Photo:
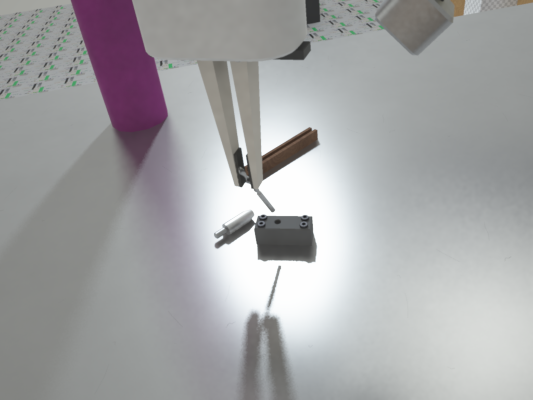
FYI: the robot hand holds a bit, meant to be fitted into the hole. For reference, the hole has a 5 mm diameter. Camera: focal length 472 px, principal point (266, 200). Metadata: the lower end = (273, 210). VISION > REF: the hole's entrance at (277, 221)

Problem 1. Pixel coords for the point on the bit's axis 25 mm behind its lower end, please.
(257, 191)

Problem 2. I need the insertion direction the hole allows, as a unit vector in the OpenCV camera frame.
[0.11, 0.80, 0.59]

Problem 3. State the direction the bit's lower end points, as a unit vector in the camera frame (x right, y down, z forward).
[0.46, 0.57, 0.68]

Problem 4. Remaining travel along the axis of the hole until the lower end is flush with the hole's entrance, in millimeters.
10.1 mm

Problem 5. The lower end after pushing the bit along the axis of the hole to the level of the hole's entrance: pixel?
(274, 221)

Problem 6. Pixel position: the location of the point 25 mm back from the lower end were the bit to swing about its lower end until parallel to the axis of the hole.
(269, 184)

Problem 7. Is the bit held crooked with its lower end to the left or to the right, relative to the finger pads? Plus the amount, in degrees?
16 deg right

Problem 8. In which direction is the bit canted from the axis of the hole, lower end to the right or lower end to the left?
right

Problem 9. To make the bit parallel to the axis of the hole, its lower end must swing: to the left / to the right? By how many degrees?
22 deg left

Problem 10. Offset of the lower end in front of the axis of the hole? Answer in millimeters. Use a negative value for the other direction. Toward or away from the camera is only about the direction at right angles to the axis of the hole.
-1.3

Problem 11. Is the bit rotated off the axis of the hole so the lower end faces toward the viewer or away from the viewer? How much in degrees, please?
11 deg away

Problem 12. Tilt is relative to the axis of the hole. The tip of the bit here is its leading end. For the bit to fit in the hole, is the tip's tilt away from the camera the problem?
Yes
